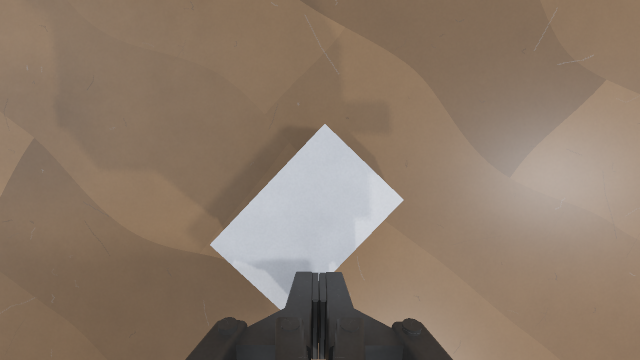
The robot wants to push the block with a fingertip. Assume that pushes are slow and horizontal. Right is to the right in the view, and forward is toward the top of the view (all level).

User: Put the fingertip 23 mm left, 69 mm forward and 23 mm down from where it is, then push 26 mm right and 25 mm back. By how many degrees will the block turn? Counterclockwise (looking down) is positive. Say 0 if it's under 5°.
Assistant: -32
